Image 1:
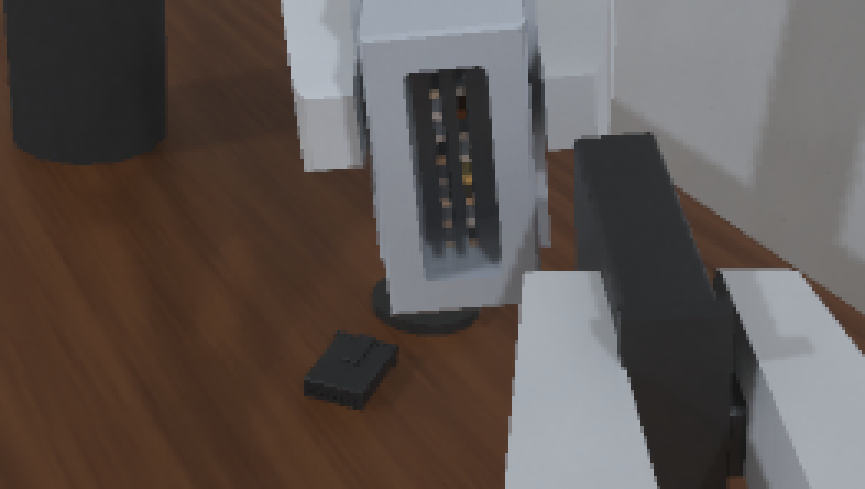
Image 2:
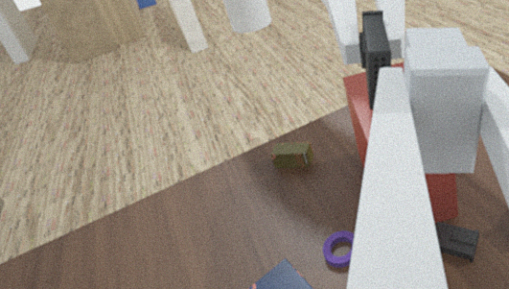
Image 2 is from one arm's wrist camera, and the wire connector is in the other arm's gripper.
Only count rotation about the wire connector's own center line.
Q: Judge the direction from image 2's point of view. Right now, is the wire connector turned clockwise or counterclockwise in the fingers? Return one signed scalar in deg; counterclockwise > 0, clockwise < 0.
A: -4
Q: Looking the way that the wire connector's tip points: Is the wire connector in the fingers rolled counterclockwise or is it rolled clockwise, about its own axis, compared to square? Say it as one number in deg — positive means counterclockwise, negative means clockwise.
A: 4
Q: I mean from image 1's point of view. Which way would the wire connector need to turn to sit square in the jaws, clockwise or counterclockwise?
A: clockwise
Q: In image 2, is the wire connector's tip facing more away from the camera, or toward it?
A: toward
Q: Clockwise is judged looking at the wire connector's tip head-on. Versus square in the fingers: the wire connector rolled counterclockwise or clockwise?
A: clockwise
